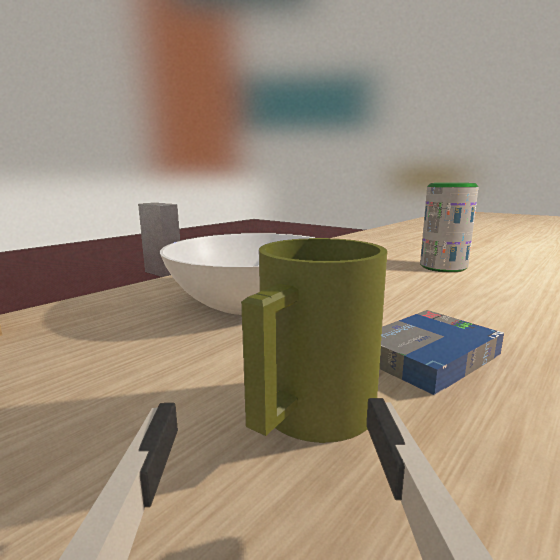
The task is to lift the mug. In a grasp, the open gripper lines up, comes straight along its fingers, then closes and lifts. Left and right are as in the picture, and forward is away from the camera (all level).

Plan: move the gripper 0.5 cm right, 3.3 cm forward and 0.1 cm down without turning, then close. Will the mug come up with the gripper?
Yes

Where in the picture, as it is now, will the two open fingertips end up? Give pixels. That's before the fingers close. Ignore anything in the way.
(205, 376) and (363, 372)

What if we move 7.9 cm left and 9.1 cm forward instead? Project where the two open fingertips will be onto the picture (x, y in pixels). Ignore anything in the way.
(89, 329) and (212, 327)

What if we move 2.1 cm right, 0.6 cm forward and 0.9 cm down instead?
(231, 425) and (410, 420)
